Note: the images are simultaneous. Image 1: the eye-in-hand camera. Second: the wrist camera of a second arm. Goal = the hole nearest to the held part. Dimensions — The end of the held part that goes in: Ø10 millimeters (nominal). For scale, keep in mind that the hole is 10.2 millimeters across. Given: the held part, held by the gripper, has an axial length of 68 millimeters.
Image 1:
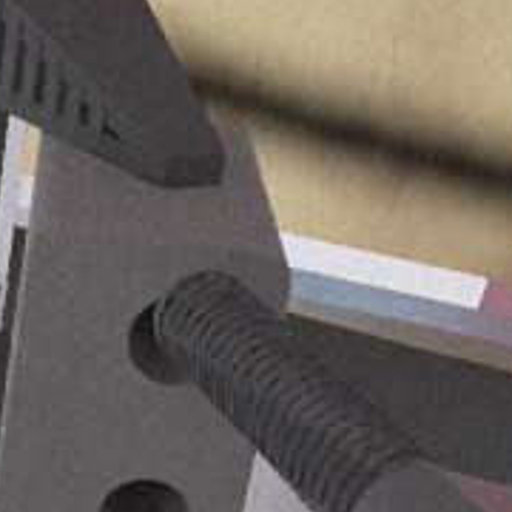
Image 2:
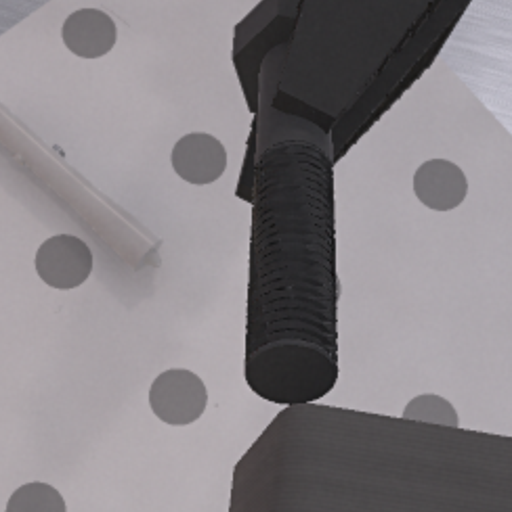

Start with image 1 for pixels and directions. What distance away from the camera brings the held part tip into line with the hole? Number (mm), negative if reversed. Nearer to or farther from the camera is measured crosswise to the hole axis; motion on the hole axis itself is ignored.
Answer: 7
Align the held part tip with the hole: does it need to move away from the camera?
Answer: yes
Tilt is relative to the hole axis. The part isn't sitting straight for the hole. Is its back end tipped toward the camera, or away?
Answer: Away
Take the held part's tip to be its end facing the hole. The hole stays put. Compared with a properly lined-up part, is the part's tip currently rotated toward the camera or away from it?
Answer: The tip is rotated 8° toward the camera.
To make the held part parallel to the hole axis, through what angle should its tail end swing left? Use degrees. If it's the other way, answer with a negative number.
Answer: 23
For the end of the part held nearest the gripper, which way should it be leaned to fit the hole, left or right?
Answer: left
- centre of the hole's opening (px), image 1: [177, 341]
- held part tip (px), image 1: [197, 312]
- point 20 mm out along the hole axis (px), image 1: [188, 438]
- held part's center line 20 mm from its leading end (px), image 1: [304, 418]
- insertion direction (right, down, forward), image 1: [-0.03, -0.40, 0.92]
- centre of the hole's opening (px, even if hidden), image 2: [353, 462]
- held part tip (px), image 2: [290, 375]
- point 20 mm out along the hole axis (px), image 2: [368, 283]
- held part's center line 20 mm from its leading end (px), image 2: [292, 250]
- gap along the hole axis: 8 mm
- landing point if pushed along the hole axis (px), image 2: [282, 451]
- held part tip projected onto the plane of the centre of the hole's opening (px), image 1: [192, 277]
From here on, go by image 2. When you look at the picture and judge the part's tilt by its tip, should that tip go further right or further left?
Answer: The tip should go further left.
